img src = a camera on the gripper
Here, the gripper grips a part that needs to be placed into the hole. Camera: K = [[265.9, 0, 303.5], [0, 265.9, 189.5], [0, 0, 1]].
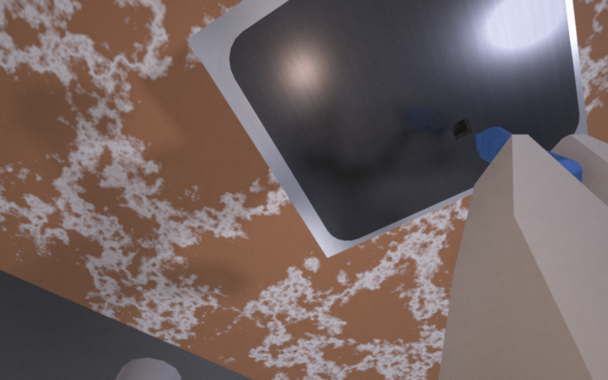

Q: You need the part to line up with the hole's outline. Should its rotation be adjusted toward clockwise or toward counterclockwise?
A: It should be adjusted toward counterclockwise.
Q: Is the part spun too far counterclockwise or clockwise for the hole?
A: Clockwise
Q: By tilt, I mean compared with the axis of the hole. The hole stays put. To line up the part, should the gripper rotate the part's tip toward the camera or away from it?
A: Rotate the tip 10° toward the camera.
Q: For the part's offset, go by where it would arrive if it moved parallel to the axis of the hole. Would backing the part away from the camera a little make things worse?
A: Yes
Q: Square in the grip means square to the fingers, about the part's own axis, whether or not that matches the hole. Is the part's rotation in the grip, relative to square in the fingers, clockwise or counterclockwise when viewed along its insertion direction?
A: Counterclockwise
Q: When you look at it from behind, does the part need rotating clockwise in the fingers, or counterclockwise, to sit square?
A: clockwise
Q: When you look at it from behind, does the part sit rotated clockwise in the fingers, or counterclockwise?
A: counterclockwise
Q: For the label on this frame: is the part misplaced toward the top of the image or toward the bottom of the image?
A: Bottom
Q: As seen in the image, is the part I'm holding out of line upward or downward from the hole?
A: downward
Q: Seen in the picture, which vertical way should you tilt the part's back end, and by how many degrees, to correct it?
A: Up, 5°
